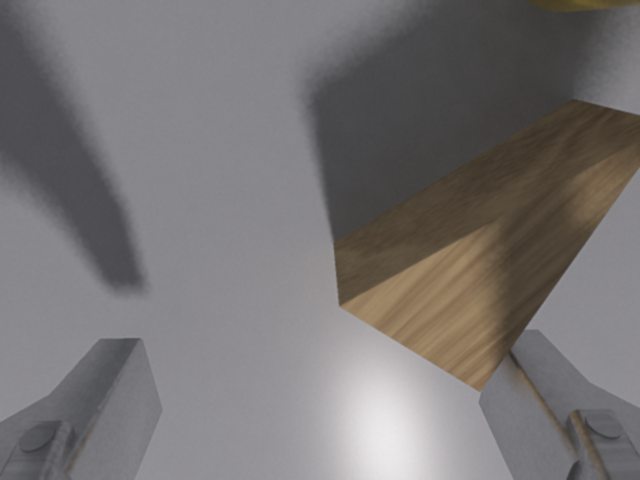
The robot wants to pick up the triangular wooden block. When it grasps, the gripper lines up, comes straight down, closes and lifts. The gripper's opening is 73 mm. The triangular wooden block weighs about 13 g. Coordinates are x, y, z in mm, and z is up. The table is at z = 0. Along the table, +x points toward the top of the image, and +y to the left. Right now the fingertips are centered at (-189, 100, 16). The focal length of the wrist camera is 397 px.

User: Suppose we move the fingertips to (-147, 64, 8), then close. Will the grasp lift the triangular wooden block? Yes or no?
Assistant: Yes

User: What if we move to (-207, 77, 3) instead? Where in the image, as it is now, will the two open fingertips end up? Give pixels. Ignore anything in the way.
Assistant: (269, 385) and (539, 379)
